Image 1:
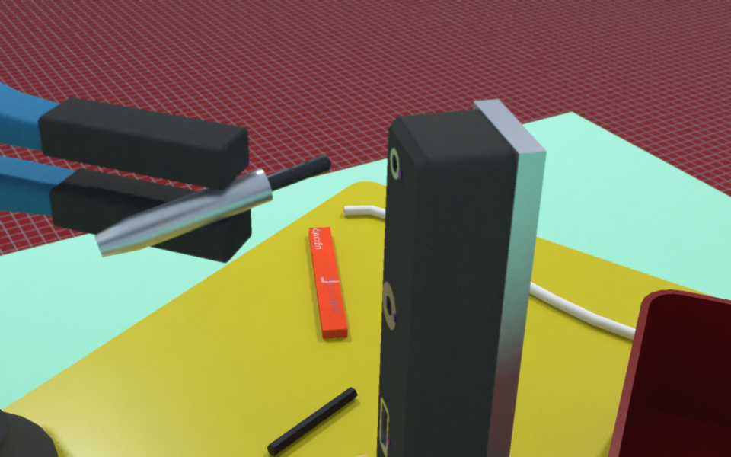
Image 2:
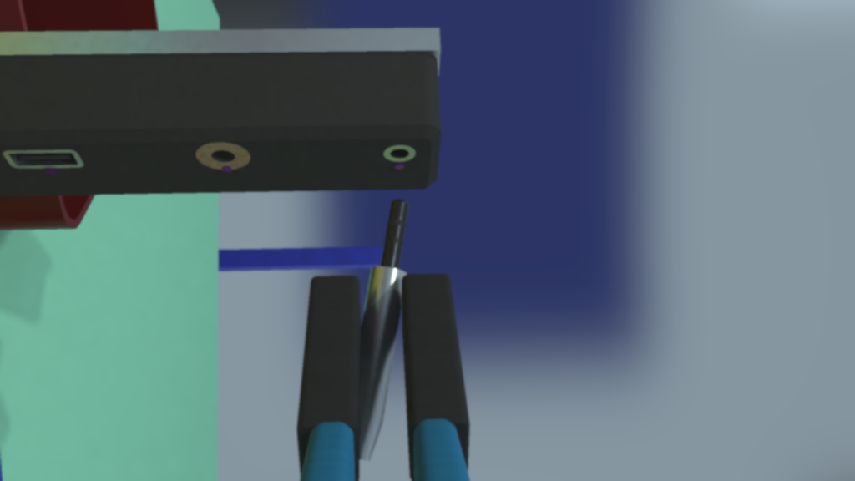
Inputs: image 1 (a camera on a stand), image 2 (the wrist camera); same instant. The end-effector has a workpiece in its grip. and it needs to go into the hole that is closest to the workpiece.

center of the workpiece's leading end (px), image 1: (328, 161)
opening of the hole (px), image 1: (394, 163)
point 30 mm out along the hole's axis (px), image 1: (249, 177)
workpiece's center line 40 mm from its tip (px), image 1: (143, 230)
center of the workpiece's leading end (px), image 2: (400, 201)
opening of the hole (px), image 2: (399, 153)
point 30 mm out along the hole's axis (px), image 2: (403, 291)
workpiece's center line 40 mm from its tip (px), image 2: (366, 409)
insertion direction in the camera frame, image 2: [-0.04, -0.91, 0.42]
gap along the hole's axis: 13.0 mm
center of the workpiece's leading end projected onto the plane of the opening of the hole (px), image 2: (398, 143)
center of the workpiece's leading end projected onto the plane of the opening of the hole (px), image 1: (389, 155)
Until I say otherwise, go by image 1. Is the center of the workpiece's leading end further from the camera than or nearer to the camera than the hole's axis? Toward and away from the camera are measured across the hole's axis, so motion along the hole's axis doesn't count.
further
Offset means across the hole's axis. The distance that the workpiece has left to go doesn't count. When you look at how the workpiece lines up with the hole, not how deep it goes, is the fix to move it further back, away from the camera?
No
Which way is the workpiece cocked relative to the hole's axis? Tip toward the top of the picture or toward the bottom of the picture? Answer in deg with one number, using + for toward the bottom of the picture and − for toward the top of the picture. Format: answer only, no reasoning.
-14
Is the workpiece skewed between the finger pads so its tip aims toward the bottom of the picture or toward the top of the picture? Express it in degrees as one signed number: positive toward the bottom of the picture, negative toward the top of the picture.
-10
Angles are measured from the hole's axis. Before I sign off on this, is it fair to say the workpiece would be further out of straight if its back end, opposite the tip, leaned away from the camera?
No
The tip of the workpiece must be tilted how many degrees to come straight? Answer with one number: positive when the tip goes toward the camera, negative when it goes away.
+5°
